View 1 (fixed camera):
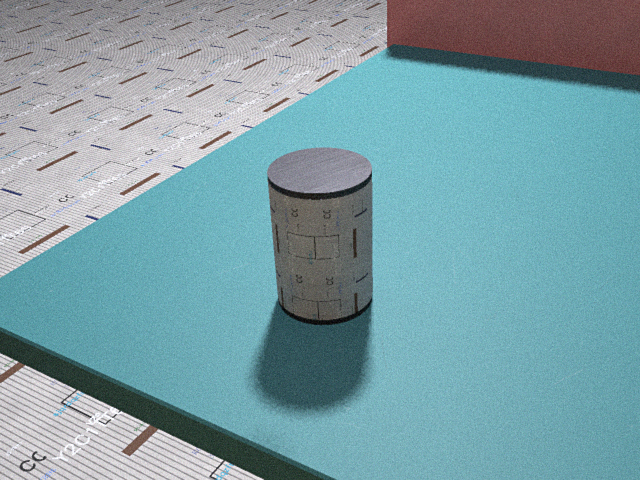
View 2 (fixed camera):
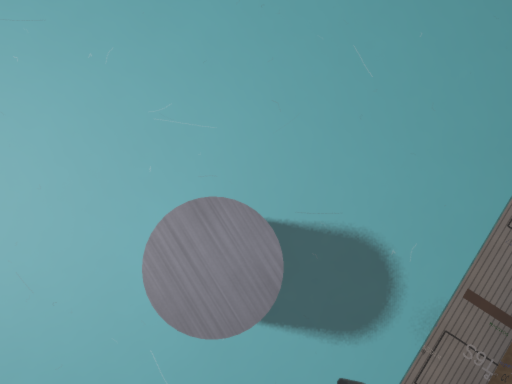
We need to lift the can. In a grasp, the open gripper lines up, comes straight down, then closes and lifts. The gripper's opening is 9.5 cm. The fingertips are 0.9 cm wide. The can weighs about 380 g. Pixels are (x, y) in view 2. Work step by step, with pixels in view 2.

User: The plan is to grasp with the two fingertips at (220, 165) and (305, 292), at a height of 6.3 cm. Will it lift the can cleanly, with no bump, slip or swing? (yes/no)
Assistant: Way in: clear.
The fingers overlap it by 4.7 cm from their tips.
They meet a corner or a slope.
That's too steep for friction to hold.
Answer: no
